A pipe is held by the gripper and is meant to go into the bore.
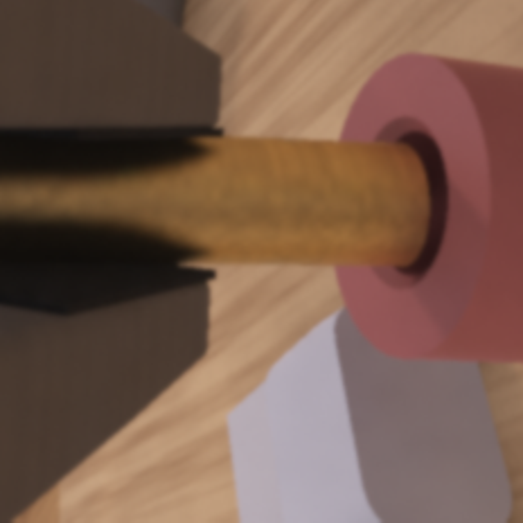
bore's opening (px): [400, 201]
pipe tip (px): [400, 204]
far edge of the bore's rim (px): [364, 198]
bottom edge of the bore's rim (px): [396, 274]
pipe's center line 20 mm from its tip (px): [176, 198]
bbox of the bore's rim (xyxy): [364, 129, 440, 275]
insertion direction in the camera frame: [0.93, 0.14, 0.34]
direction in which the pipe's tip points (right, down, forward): [0.96, 0.08, 0.27]
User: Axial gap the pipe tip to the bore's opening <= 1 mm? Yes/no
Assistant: yes
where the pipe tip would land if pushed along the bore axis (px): [406, 204]
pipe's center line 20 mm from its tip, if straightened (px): [183, 185]
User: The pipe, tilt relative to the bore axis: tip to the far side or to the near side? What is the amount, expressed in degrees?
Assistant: 4.5° to the near side
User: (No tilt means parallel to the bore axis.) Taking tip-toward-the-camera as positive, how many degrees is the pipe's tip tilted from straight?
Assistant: 4.5 degrees
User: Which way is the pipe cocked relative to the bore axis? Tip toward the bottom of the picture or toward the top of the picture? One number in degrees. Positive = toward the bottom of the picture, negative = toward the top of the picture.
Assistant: -3.1
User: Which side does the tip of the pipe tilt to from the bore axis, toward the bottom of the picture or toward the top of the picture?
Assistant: up
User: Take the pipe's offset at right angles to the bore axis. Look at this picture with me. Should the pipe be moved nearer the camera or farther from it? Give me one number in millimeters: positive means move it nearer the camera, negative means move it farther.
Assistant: -1.1 mm
